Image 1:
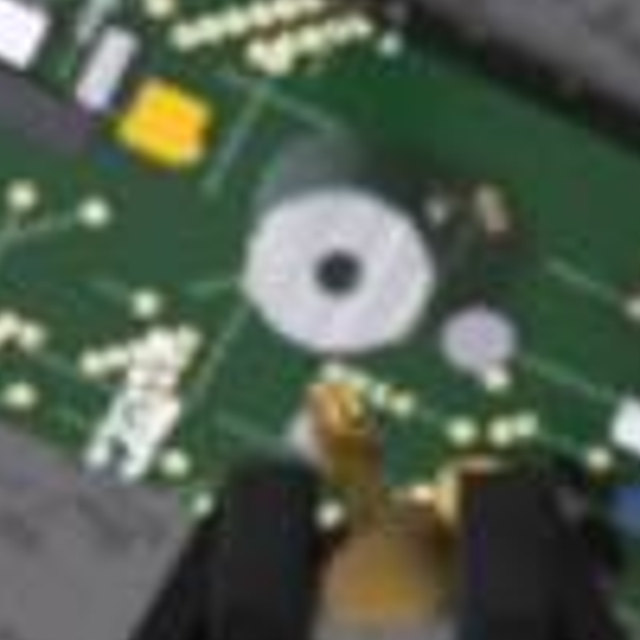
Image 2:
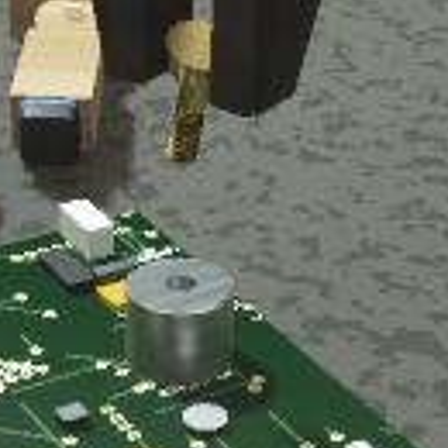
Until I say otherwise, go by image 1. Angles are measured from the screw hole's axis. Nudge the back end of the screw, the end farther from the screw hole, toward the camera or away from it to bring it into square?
Toward the camera
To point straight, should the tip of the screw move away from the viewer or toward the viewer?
away
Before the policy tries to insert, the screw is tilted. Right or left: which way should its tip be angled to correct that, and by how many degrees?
Right, 16 degrees
